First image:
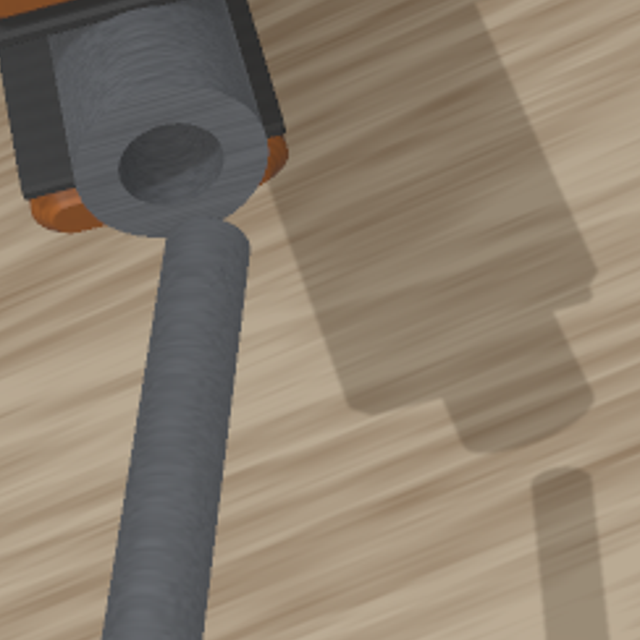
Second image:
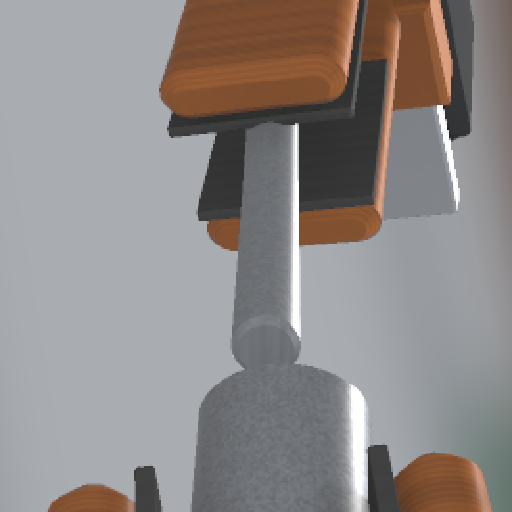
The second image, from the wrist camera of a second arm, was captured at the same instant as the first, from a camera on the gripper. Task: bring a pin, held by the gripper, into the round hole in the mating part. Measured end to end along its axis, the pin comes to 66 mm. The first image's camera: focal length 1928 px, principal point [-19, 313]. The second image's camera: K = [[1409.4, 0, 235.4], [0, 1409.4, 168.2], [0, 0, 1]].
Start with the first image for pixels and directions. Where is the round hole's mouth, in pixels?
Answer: [171, 165]
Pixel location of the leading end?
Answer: [208, 240]
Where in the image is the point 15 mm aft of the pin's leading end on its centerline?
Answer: [181, 434]
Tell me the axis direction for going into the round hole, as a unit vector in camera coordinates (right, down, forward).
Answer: [-0.08, -0.70, 0.71]
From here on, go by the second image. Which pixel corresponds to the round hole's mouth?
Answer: [285, 422]
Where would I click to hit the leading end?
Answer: [265, 349]
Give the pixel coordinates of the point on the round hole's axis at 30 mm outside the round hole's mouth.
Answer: [290, 154]
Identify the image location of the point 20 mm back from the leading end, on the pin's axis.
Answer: [269, 229]
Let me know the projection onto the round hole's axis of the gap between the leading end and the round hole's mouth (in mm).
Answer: 6.0
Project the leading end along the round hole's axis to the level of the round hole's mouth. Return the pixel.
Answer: [263, 412]
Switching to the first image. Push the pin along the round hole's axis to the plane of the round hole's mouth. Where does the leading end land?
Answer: [192, 177]
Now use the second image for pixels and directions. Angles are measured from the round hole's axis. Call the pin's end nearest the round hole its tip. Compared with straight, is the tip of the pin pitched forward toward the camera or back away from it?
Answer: The tip is pitched forward toward the camera.
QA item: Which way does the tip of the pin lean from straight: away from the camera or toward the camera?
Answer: The tip leans 16.1° toward the camera.
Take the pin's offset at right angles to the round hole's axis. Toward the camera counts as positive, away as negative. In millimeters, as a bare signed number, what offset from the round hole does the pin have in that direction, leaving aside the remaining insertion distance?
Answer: 1.0
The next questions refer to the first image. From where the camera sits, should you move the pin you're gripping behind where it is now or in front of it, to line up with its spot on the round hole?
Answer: In front
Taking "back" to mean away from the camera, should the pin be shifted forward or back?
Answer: forward
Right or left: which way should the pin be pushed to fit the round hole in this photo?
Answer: It should be pushed to the left.
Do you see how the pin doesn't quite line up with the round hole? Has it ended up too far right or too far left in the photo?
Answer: It's ended up too far right.
